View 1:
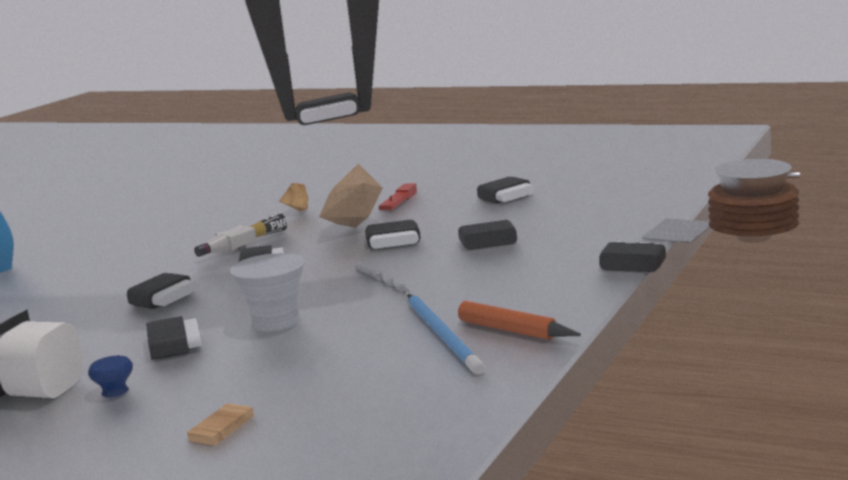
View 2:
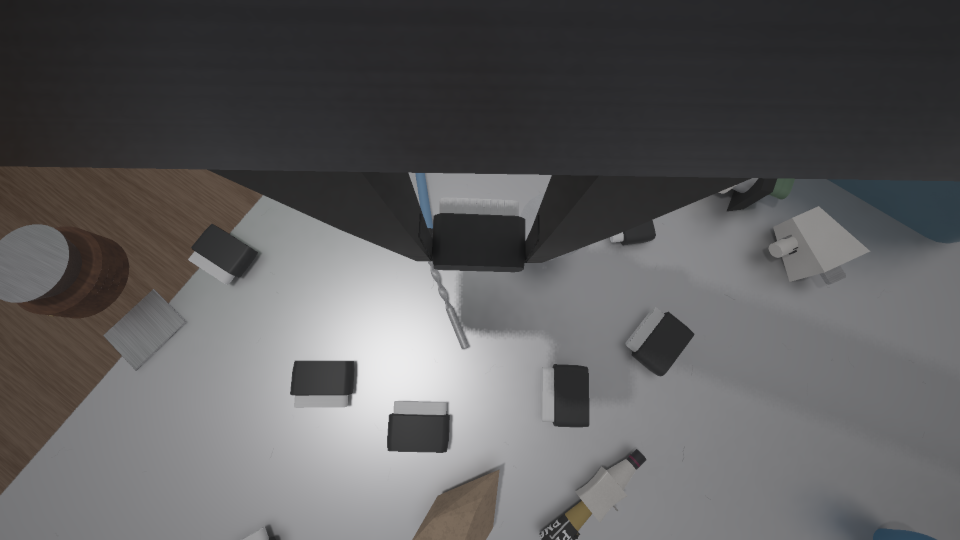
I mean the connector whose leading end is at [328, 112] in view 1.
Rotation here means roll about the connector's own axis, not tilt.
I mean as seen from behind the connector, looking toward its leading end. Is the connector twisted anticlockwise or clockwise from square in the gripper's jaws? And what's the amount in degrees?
5° clockwise

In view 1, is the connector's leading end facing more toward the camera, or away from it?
toward

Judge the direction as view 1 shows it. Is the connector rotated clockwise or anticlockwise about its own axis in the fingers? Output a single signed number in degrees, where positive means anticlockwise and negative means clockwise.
5
